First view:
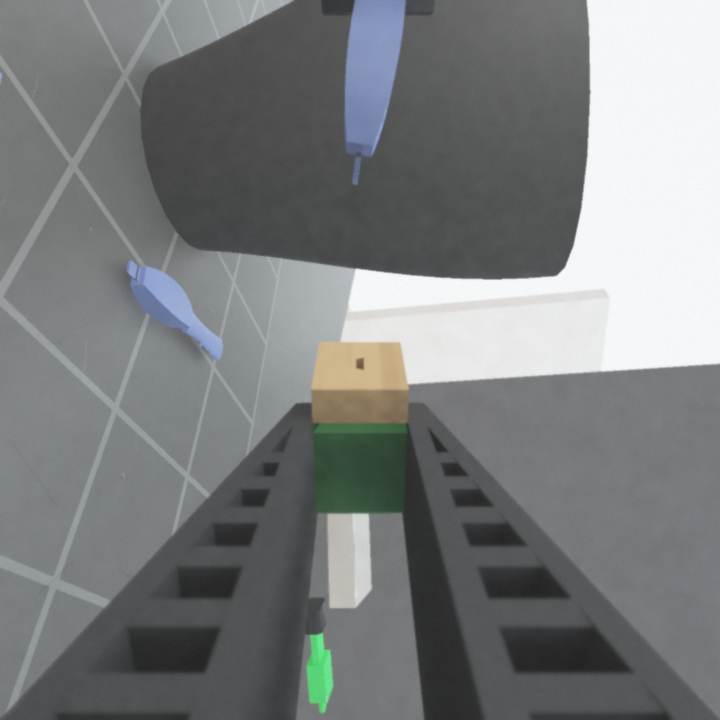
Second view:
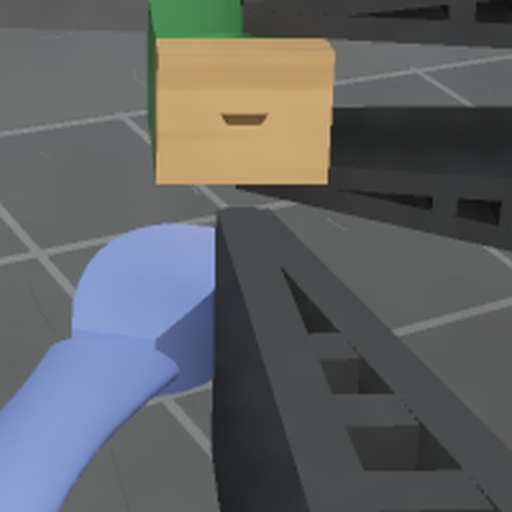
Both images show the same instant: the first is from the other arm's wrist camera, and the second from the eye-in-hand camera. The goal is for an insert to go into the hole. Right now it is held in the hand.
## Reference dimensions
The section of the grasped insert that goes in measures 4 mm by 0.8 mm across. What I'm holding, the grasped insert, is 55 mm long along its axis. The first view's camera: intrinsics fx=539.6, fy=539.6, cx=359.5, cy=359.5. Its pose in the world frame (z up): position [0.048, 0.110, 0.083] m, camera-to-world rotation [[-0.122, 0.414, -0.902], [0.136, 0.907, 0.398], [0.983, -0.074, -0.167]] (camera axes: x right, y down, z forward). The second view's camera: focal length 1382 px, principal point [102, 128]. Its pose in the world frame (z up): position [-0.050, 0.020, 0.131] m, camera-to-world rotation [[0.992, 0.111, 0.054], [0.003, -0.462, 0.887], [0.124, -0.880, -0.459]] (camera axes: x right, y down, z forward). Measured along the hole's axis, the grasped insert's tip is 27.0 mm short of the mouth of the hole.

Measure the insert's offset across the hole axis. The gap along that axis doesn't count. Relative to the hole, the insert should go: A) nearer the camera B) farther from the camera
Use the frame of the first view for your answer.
A
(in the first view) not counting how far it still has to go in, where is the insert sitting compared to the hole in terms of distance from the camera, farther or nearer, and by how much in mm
farther, 4 mm
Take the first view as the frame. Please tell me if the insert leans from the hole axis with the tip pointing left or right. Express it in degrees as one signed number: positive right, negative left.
-9
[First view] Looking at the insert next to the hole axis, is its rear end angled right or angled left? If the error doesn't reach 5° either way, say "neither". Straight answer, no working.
Right
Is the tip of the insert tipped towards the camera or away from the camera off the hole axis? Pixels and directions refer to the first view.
Towards
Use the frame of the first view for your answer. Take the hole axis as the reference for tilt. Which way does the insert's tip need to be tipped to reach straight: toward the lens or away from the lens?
Away from the lens, by 20°.
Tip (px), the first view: [354, 181]
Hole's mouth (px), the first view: [360, 363]
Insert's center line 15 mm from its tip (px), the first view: [370, 74]
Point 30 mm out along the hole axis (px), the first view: [360, 161]
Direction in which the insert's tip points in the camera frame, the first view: [-0.15, 0.99, 0.08]
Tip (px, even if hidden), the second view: [231, 236]
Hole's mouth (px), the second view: [244, 120]
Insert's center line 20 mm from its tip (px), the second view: [163, 308]
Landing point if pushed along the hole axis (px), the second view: [204, 127]
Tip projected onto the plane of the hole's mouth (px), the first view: [355, 353]
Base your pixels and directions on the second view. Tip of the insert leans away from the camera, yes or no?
Yes
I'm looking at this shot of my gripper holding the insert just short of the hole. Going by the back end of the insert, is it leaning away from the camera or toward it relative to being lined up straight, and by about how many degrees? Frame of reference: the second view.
Toward the camera, 14°
